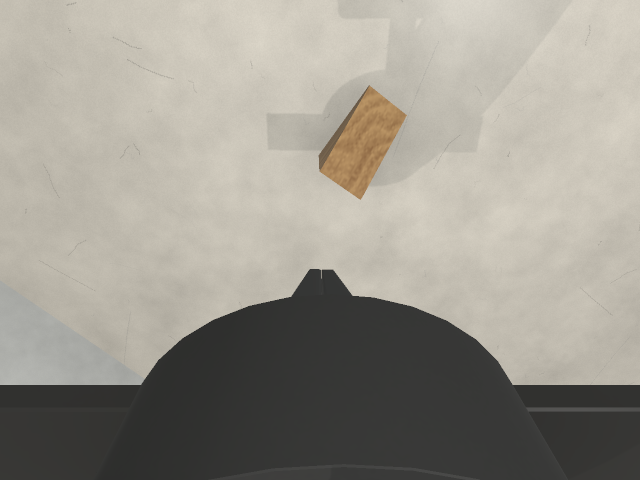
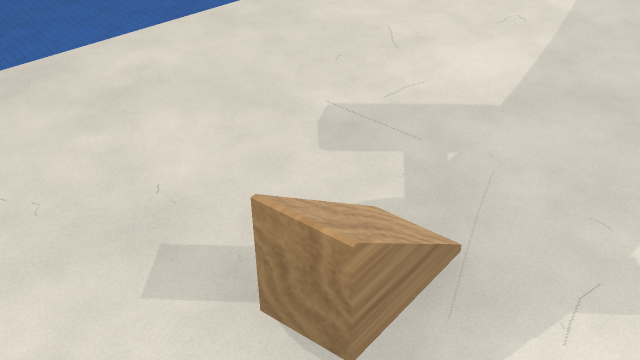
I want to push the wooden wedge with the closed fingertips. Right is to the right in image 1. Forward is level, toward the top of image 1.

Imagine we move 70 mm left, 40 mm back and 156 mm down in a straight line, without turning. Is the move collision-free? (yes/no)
yes
